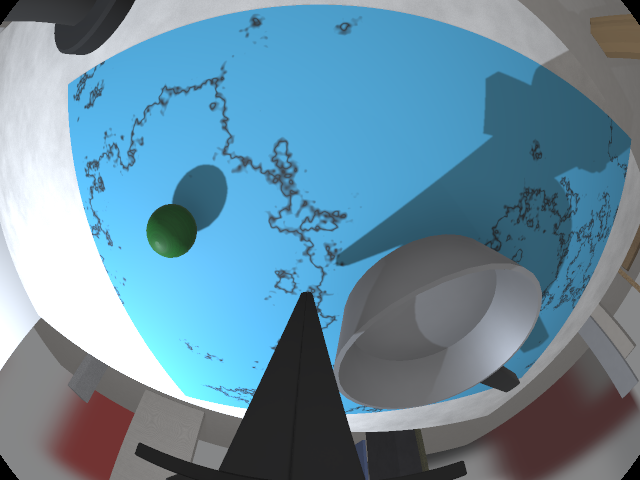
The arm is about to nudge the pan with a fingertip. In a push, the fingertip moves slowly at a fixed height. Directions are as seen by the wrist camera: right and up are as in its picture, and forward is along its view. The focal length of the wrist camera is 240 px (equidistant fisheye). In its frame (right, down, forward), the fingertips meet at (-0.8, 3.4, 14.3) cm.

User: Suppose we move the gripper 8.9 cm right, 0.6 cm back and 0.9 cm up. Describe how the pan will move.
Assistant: It slides, and turns clockwise by about 30° (seen from above).
